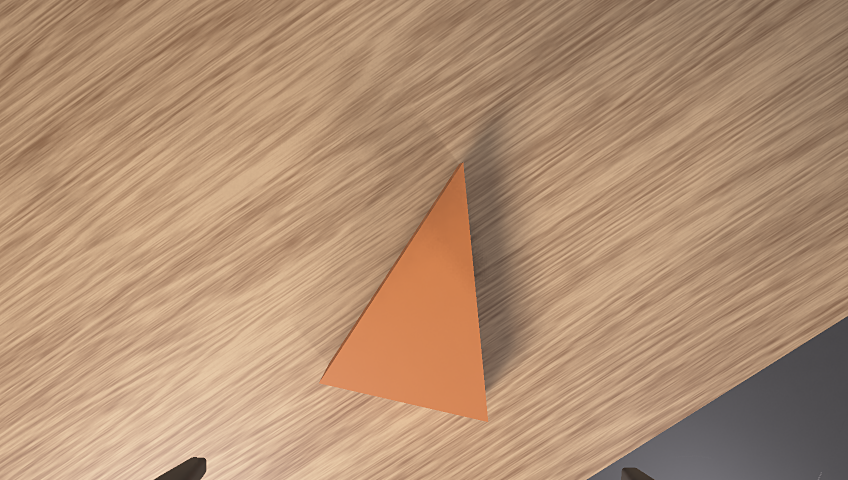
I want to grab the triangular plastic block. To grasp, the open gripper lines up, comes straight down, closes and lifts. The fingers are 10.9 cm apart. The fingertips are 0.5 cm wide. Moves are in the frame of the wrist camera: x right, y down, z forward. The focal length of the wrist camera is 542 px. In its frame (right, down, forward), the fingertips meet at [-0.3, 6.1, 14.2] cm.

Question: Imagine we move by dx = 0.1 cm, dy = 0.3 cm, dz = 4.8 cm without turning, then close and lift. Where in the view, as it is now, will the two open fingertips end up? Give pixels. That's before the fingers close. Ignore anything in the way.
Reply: [265, 416] and [575, 423]

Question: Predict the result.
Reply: The fingers miss it, and close on air.
